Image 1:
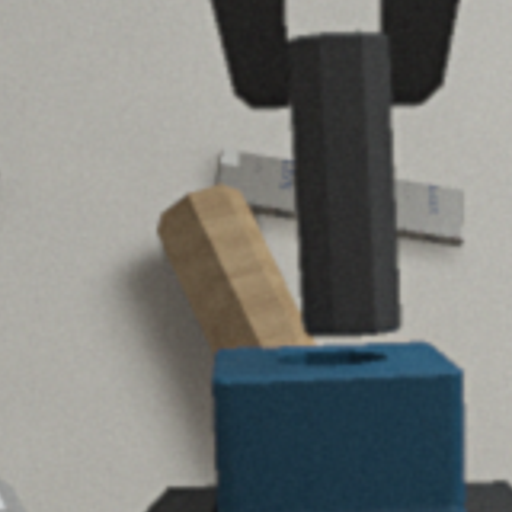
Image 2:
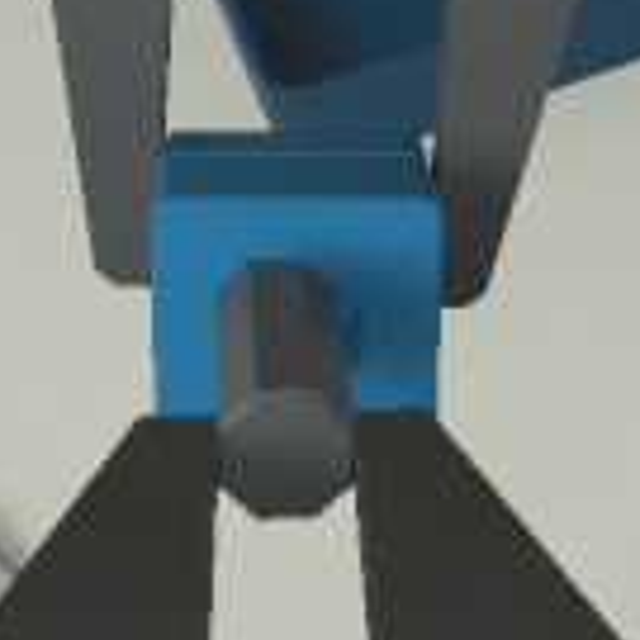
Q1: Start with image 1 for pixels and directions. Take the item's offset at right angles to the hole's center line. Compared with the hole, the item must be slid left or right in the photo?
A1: Left

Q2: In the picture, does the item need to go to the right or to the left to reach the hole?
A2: It needs to go to the left.

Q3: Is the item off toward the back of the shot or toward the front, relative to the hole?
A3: Toward the front

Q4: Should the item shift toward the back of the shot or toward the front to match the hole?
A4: Toward the back
